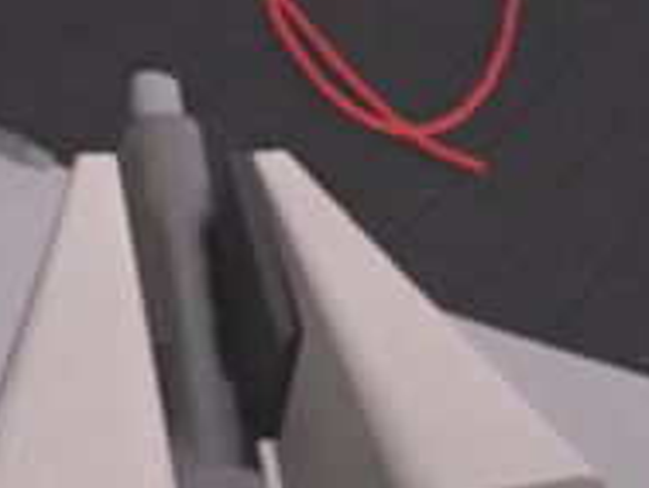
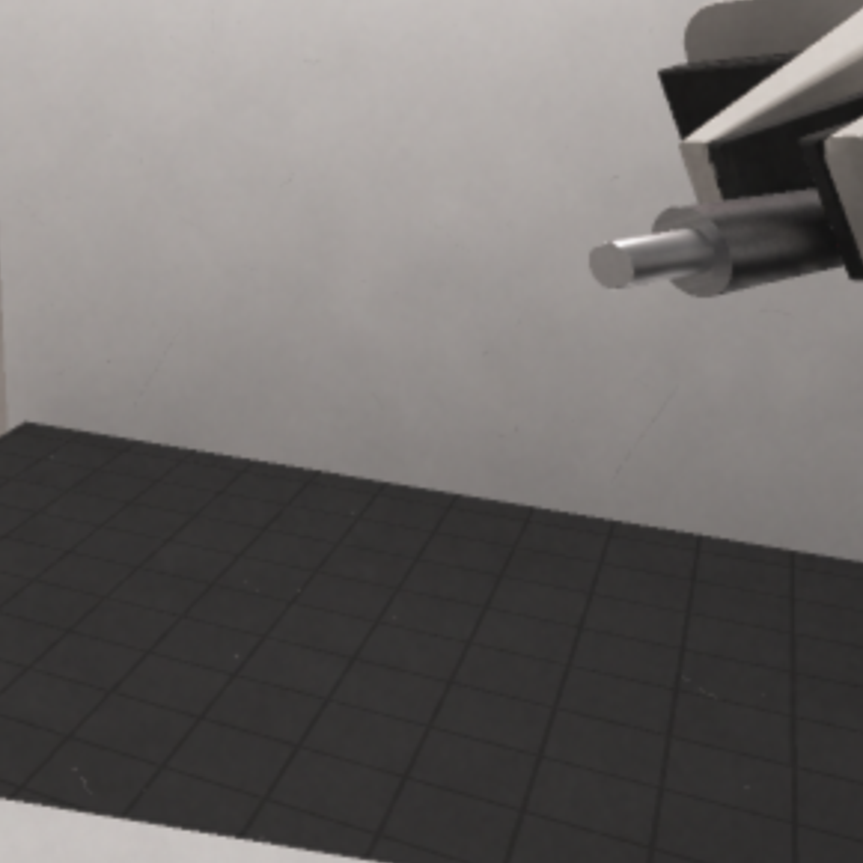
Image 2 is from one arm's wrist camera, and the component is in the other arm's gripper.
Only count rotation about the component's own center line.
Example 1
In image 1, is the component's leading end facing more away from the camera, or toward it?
Away
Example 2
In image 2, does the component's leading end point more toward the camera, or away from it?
Toward
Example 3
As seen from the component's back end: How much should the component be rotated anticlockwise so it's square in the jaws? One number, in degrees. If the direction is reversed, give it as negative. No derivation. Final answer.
16
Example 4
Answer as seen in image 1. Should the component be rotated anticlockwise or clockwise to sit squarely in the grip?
Anticlockwise
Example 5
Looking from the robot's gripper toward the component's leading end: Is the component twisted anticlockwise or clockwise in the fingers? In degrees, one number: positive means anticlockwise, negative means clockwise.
-16
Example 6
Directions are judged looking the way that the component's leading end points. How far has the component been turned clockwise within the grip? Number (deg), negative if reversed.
16
